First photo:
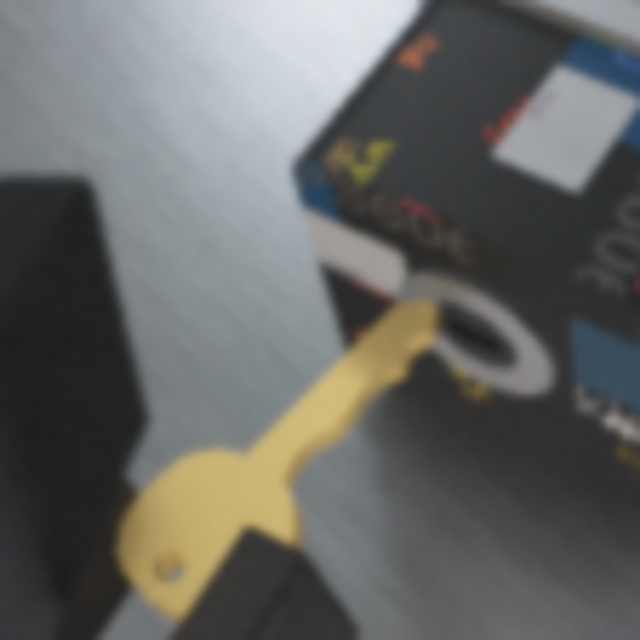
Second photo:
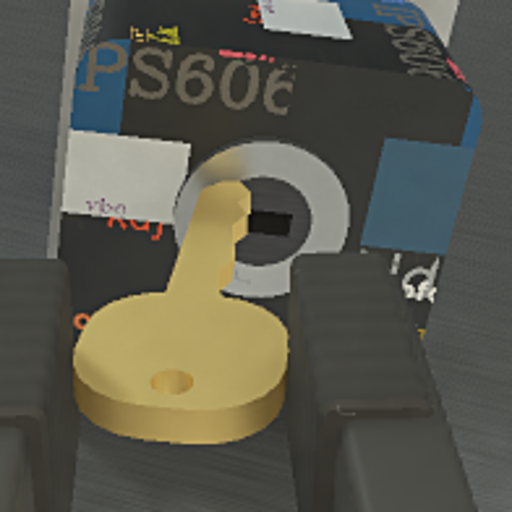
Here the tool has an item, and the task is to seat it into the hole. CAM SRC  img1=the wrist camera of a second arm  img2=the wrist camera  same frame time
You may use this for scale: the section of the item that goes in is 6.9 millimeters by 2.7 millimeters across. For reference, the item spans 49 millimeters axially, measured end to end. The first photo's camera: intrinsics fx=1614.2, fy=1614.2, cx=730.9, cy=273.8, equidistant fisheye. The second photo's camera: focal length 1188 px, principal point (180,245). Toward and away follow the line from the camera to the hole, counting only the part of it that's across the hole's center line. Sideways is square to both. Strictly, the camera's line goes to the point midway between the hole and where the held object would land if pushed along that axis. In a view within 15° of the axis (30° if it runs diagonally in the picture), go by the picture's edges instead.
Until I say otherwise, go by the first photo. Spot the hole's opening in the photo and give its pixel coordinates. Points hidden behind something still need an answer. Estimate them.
(473,336)
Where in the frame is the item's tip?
(433,309)
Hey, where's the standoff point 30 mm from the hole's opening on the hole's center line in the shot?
(343,529)
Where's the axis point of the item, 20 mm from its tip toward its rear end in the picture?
(322,422)
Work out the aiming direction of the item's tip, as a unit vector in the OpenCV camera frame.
[0.59, -0.66, 0.46]
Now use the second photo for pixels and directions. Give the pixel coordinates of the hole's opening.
(261,222)
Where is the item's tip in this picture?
(231,191)
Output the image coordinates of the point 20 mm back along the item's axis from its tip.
(209,267)
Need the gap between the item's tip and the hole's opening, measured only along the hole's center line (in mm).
1
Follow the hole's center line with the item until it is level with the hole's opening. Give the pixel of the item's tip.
(231,187)
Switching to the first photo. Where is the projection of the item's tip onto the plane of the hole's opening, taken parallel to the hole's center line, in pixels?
(438,301)
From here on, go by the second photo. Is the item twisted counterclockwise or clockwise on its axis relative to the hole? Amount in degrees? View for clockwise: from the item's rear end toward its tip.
7 degrees counterclockwise
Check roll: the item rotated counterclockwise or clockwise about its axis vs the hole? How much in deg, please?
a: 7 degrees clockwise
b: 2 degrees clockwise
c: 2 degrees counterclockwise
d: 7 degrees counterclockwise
d
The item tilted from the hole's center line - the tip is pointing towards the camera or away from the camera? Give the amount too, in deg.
3 degrees away
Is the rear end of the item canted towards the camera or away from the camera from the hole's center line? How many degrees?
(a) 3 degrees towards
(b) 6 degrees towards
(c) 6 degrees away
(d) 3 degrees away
a
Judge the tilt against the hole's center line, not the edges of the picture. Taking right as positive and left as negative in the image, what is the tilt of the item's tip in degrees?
10°
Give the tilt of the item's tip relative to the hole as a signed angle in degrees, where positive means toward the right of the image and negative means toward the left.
+10°
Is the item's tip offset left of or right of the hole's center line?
Left
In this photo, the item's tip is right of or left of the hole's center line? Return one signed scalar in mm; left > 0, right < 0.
3
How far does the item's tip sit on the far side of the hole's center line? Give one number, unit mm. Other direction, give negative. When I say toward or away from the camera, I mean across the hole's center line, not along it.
-6
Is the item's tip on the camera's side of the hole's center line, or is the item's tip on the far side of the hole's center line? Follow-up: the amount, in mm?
6 mm to the camera's side
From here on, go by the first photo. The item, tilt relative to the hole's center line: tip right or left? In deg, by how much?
9 degrees right
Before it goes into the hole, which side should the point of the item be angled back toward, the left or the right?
It should be angled back toward the left.
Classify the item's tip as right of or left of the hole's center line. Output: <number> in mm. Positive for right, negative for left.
-6
